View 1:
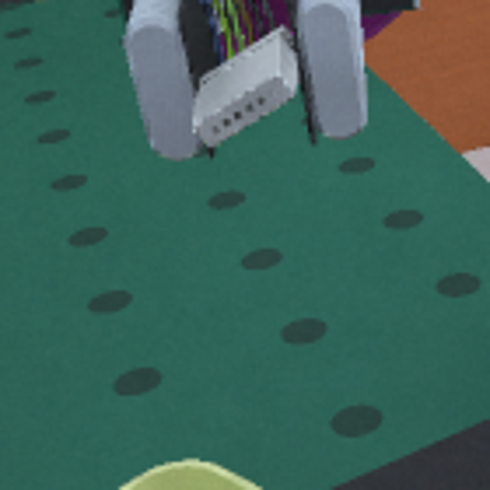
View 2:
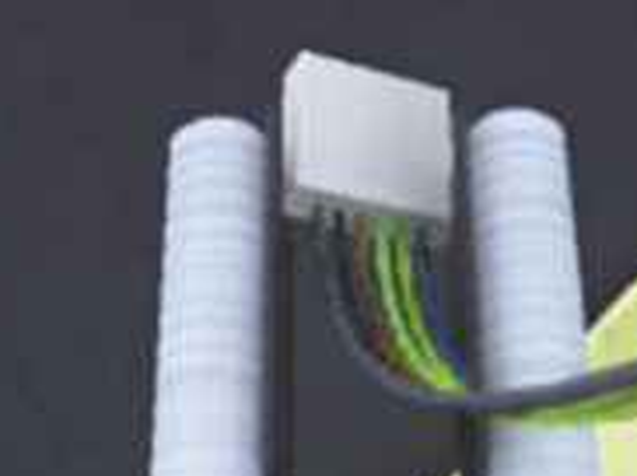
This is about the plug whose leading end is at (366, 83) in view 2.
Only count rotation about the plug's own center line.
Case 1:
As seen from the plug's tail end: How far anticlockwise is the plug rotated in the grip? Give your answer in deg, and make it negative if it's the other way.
-26.6
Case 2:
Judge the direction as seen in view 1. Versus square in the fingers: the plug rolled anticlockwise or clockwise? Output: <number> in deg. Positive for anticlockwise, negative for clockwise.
26.6
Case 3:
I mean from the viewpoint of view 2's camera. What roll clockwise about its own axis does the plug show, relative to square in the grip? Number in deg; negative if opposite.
26.6
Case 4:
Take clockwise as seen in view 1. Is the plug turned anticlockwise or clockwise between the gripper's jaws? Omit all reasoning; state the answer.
Anticlockwise
